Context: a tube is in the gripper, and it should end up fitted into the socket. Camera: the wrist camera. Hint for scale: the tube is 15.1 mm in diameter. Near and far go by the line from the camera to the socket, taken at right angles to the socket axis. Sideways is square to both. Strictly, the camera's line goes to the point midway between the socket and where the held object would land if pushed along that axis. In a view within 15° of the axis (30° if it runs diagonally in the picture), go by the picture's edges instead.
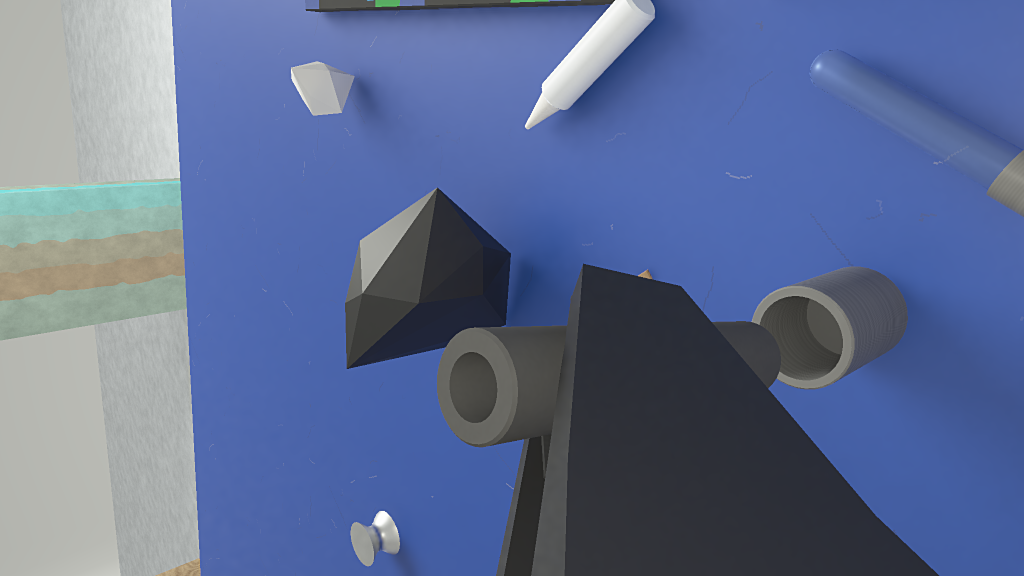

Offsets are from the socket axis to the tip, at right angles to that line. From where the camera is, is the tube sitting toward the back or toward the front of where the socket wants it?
back

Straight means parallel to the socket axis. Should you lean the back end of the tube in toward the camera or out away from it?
away

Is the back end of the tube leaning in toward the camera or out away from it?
toward

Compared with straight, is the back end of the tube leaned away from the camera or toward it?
Toward the camera

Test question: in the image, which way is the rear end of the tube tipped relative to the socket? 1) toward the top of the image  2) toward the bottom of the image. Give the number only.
1

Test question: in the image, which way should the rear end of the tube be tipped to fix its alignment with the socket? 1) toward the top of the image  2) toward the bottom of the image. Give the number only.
2

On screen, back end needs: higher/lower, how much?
Lower, 8°
